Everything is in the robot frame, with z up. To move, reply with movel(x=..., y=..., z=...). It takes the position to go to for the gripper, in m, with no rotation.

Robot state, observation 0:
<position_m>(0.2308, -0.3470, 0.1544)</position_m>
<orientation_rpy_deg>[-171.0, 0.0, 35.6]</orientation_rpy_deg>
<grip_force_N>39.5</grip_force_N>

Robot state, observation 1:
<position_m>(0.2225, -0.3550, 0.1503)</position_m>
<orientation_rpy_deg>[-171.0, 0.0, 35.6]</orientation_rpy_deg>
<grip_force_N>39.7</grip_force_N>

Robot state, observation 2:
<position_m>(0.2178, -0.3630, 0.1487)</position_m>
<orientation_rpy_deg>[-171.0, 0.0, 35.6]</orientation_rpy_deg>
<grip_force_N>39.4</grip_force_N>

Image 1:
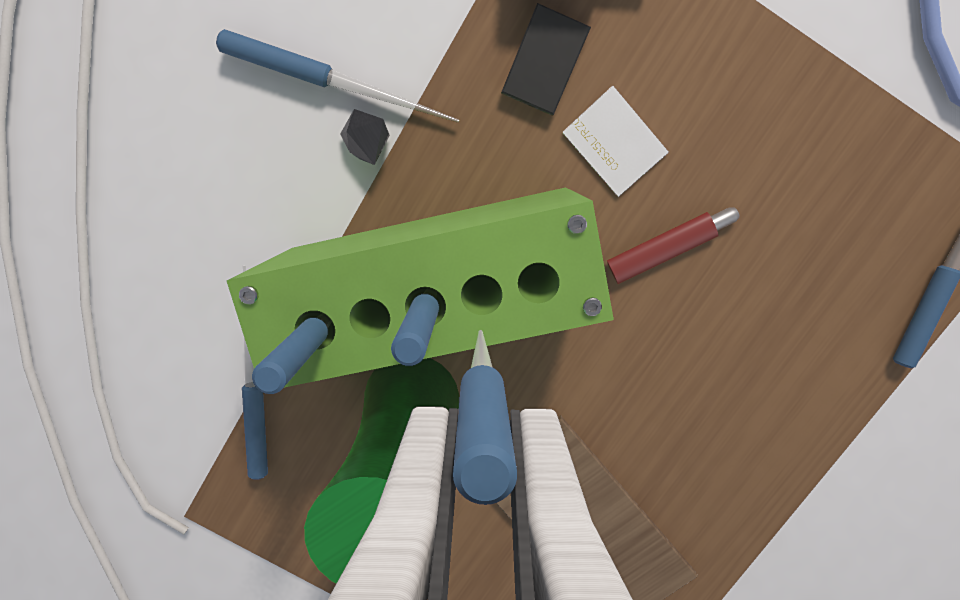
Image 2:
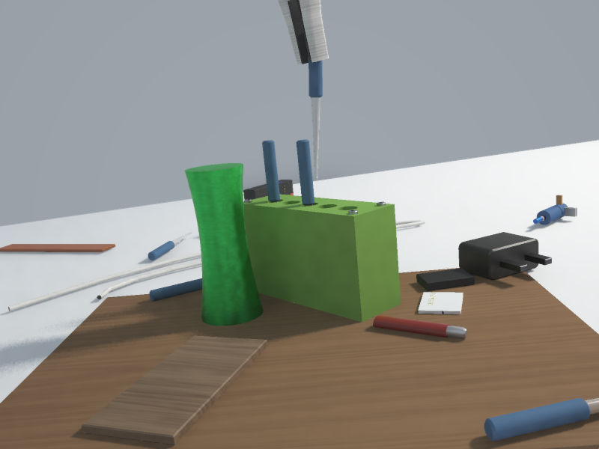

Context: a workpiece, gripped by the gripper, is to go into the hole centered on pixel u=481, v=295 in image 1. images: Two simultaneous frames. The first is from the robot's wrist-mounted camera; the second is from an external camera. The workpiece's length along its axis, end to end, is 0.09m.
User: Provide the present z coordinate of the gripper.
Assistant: 0.1487
